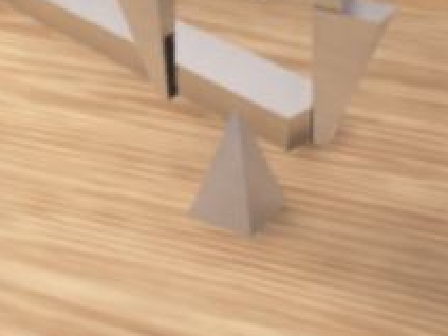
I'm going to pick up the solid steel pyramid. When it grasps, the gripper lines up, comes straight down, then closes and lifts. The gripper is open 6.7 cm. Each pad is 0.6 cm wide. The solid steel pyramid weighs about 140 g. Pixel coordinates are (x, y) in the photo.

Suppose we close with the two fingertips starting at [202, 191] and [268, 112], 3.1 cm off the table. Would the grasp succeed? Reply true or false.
true
